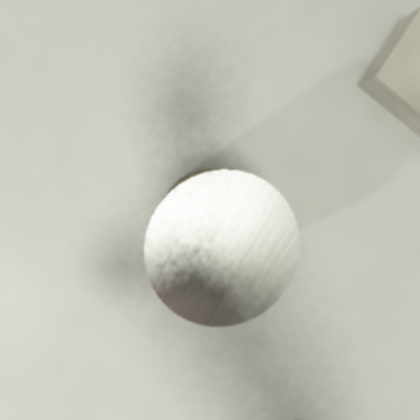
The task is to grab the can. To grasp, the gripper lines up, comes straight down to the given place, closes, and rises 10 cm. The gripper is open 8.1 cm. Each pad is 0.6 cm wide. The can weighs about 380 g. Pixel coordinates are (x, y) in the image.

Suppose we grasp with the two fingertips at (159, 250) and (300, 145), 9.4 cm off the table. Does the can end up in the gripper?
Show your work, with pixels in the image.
Way in: a finger hits the can at (150, 256).
Answer: No
